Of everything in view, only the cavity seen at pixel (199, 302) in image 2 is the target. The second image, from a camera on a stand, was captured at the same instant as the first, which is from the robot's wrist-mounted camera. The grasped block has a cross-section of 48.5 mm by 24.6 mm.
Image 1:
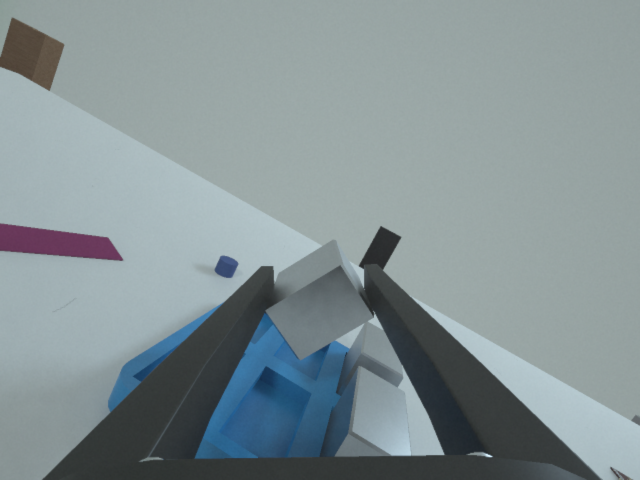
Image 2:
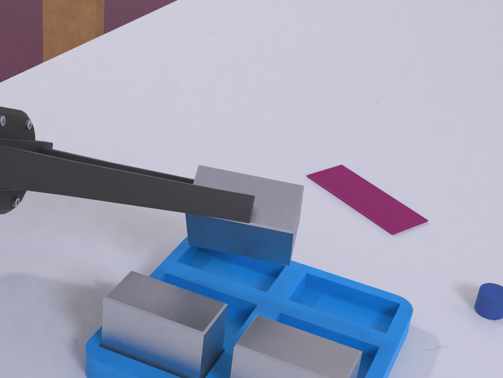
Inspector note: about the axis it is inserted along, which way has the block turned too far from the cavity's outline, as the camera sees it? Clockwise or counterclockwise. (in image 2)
counterclockwise

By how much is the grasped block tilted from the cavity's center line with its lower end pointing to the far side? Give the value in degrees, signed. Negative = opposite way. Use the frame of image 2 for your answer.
31

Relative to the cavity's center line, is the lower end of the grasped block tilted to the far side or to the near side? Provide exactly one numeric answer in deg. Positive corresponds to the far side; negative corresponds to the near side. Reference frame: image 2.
31

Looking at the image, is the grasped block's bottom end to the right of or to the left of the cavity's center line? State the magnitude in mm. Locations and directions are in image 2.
17.9 mm right

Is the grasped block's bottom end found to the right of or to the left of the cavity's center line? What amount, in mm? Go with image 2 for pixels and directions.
17.9 mm right

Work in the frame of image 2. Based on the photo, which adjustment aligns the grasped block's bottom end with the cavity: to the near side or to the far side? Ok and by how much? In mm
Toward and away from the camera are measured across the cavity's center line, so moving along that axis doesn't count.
10.0 mm to the near side

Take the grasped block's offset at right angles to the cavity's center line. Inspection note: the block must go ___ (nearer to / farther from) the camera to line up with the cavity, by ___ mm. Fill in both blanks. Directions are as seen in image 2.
Nearer to, 10.0 mm

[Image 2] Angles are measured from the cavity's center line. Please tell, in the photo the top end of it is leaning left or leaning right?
left

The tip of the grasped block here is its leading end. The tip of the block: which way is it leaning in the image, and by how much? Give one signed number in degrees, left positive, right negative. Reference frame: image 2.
-4°
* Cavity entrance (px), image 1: [272, 409]
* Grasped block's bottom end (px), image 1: [286, 311]
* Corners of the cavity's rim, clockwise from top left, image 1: [265, 365], [311, 393], [281, 472], [218, 431]
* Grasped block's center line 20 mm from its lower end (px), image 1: [323, 289]
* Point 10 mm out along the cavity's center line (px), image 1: [282, 391]
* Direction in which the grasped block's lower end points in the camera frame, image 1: [-0.85, 0.52, 0.09]
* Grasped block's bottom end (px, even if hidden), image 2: [244, 233]
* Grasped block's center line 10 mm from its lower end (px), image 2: [244, 223]
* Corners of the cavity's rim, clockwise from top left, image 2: [165, 272], [257, 304], [235, 335], [140, 300]
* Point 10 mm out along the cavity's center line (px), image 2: [201, 286]
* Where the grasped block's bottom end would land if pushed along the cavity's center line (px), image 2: [237, 294]
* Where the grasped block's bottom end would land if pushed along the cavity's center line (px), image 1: [252, 375]

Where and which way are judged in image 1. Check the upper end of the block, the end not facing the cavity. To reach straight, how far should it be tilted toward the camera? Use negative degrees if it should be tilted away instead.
6°
